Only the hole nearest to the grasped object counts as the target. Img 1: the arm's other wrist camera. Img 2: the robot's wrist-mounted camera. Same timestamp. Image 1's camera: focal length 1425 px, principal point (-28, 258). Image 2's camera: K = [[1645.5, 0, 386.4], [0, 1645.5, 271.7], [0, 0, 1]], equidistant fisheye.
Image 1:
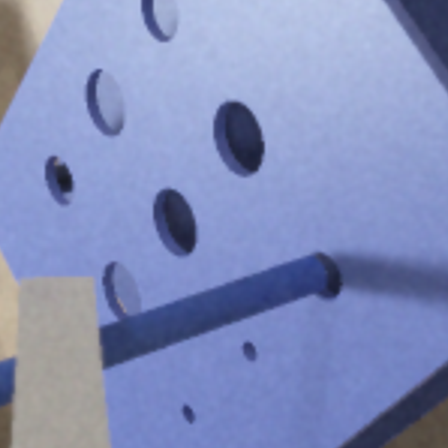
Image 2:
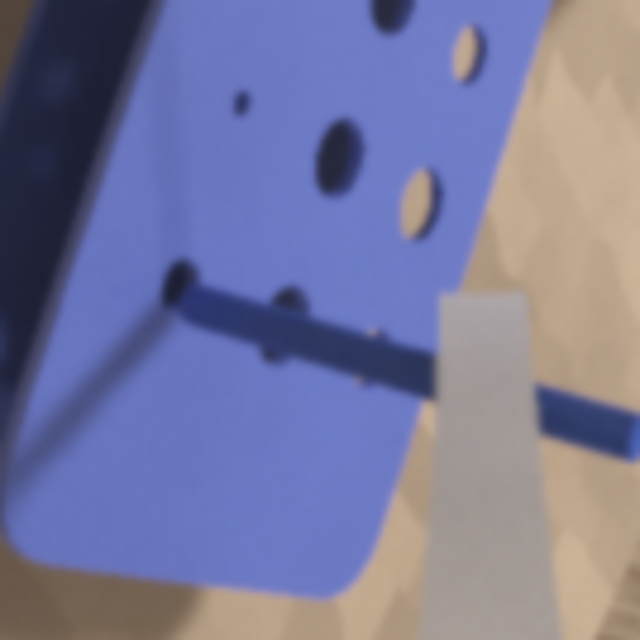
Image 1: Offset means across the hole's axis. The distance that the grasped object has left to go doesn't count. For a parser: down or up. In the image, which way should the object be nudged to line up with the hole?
down
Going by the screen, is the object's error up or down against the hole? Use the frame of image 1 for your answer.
The error is up on the screen.
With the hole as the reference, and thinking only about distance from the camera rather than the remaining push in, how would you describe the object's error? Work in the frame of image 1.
Closer to the camera than the target
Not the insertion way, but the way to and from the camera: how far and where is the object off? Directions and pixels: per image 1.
1.1 mm too close to the camera
